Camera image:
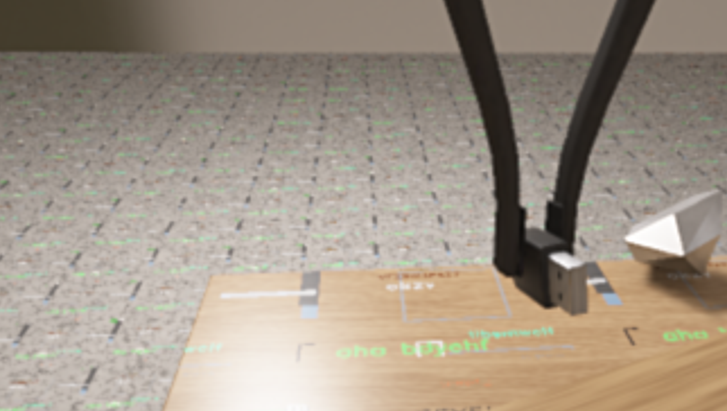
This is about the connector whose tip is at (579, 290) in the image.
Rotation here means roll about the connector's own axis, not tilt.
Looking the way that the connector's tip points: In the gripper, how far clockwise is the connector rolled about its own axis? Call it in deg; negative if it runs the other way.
+8

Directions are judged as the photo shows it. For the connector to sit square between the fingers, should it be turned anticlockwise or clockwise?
clockwise
